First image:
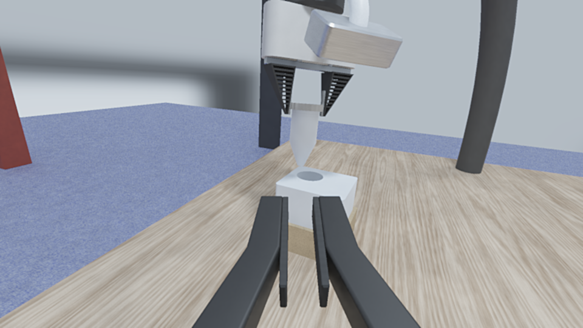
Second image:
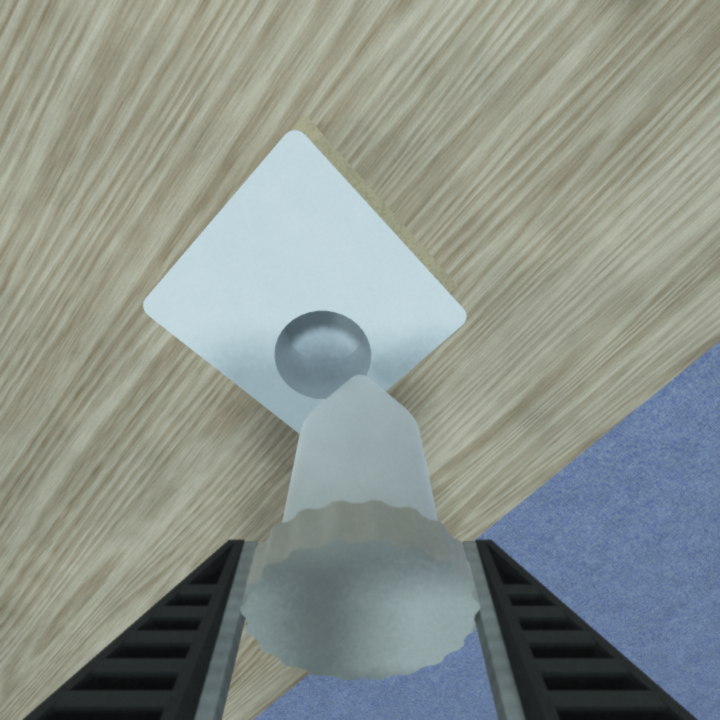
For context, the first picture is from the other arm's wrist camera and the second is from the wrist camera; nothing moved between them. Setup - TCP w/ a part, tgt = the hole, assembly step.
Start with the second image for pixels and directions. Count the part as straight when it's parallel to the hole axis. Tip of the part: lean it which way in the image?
Left
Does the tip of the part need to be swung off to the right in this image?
No.
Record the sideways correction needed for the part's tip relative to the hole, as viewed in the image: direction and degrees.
Left, 3°
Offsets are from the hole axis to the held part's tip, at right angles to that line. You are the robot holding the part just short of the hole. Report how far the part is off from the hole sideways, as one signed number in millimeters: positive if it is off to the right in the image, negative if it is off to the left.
+10.9 mm
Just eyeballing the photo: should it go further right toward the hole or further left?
It should go further left.
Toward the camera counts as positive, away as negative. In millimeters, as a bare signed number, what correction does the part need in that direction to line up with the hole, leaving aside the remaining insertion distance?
4.0
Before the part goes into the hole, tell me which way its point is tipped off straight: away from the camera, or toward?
Toward
